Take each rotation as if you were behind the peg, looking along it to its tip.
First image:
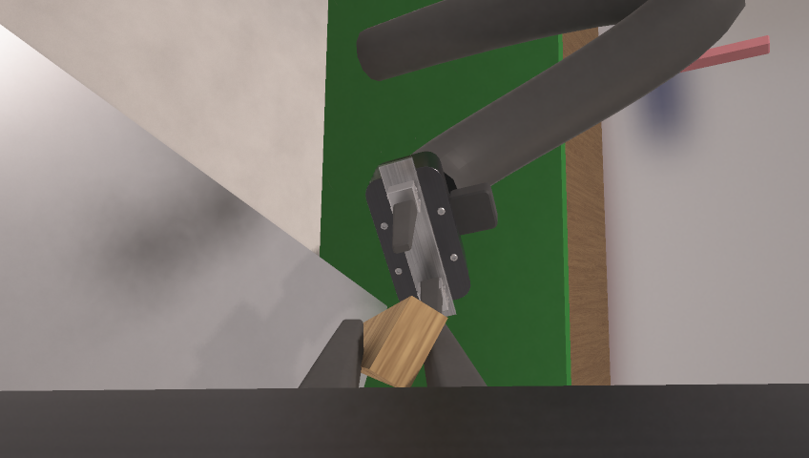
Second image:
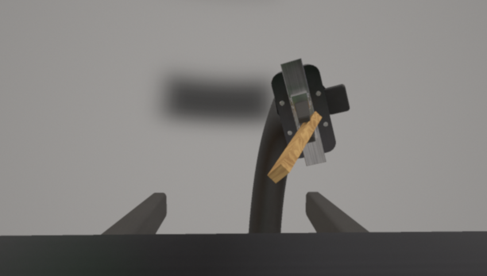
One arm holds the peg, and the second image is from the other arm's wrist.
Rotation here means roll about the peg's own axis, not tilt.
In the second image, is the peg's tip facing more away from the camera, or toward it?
toward
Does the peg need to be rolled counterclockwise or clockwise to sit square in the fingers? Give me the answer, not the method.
counterclockwise
